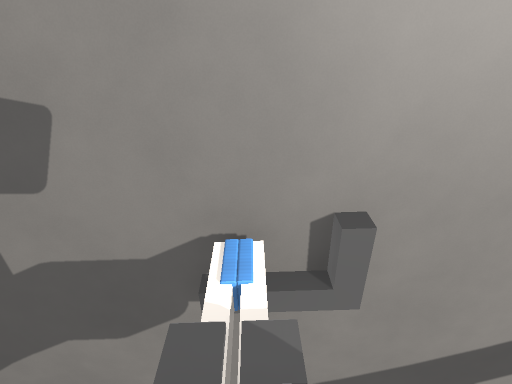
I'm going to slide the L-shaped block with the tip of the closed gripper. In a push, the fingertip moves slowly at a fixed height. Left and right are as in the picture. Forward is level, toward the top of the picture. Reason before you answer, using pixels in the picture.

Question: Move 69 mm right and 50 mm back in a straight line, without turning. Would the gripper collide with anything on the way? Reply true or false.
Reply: Path of the gripper's tip: (239, 252) to (347, 310)
Height above the table: 11 mm to 11 mm
After 27 mm, a finger hits the L-shaped block at (288, 291).
Answer: true
